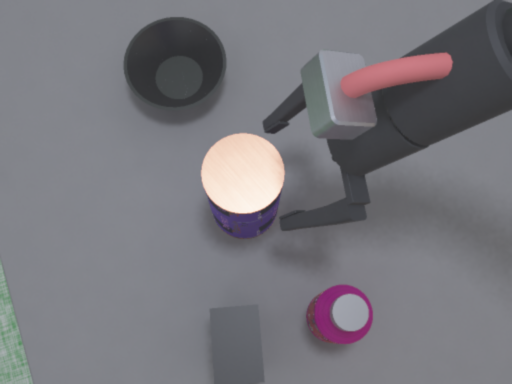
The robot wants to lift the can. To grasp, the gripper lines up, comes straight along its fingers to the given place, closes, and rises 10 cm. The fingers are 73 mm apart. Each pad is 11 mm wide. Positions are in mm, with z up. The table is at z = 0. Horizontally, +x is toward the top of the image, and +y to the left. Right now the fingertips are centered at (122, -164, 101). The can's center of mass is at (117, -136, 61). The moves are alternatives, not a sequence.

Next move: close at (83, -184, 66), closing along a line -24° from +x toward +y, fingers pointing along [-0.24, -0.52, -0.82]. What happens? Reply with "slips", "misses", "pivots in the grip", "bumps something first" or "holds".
bumps something first

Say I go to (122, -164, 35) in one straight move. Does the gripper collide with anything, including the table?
No

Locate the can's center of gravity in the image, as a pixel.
(244, 191)

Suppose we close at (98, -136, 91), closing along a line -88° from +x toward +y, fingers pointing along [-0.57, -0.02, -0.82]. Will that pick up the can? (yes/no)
yes

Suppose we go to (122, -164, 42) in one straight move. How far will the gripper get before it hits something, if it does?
All the way
